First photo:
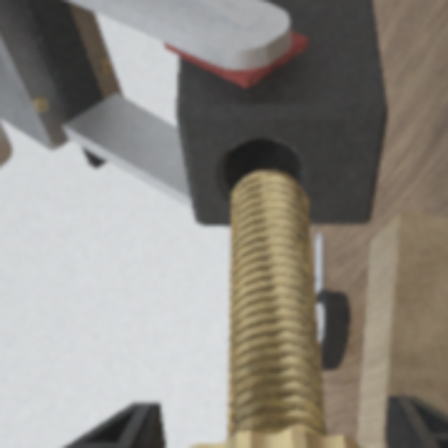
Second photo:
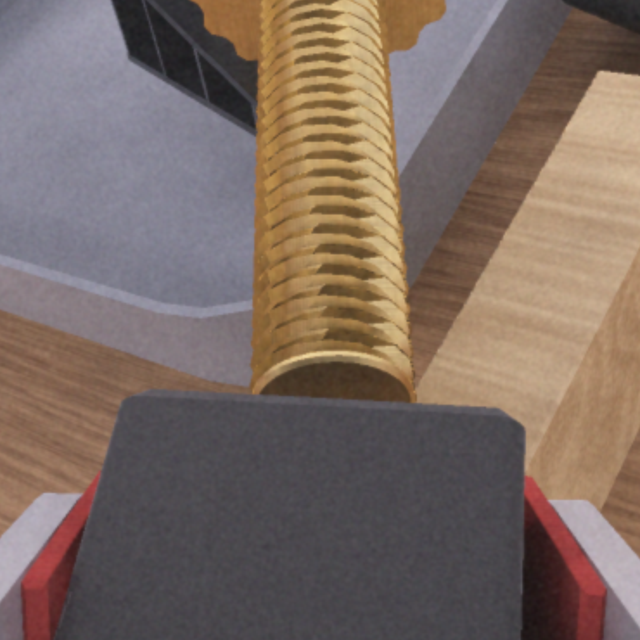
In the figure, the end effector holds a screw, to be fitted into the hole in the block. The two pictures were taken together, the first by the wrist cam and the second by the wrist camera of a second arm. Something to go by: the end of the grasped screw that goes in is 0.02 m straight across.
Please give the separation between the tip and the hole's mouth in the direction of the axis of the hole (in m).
0.0113 m
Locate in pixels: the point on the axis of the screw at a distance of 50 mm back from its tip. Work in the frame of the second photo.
[325, 114]
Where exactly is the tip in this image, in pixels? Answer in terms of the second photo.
[333, 405]
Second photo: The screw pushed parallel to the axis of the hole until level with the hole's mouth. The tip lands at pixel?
[321, 492]
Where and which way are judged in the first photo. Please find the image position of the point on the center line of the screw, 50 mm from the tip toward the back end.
[274, 350]
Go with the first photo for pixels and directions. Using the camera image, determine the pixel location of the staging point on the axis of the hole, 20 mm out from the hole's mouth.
[264, 237]
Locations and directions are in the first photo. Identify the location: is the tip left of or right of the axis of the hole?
Right
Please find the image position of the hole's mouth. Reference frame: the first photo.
[263, 179]
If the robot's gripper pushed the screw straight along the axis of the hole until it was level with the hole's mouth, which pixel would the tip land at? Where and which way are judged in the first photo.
[268, 171]
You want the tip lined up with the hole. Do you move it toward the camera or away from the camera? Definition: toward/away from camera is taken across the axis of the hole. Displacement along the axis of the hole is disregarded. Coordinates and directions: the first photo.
Away
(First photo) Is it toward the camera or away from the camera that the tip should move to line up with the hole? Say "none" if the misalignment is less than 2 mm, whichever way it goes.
Away
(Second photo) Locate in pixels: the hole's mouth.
[341, 487]
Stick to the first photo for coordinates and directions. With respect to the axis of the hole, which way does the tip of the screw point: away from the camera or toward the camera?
Away
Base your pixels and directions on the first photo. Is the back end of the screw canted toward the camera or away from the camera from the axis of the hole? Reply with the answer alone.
Toward
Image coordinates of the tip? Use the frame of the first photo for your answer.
[269, 203]
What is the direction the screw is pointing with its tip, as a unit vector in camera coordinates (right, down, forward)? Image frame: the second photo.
[0.02, 0.83, -0.56]
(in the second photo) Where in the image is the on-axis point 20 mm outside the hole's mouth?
[361, 339]
